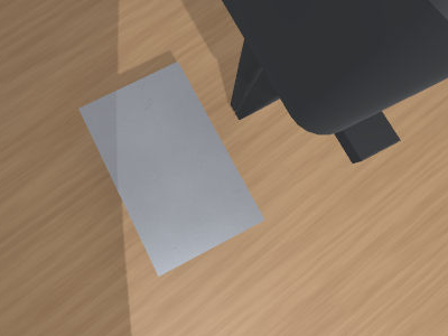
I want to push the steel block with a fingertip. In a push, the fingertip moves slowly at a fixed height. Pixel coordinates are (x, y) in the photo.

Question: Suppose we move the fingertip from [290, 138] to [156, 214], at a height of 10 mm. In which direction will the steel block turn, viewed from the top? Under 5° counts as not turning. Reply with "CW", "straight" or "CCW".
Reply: CW
